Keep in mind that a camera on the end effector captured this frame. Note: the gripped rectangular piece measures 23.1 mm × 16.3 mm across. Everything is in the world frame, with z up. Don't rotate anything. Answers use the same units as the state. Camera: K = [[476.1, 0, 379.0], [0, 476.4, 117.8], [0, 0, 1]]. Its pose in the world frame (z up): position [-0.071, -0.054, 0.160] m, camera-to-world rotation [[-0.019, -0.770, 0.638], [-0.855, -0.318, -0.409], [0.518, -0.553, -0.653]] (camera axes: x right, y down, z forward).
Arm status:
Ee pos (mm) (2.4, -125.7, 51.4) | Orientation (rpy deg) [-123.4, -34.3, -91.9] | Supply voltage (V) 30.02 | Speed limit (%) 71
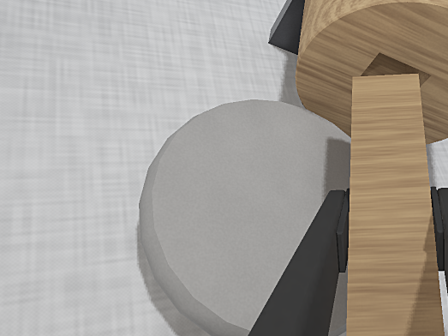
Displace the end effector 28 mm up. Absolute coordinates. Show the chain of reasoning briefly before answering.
Now at (2.4, -125.7, 51.4)
Move by (0.0, 0.0, 28.0)
x: 2.4 + 0.0 = 2.4
y: -125.7 + 0.0 = -125.7
z: 51.4 + 28.0 = 79.4
Answer: (2.4, -125.7, 79.4)

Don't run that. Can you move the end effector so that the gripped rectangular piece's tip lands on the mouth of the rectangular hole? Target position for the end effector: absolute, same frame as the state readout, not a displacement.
(13.3, -130.7, 49.6)

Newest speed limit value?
71%
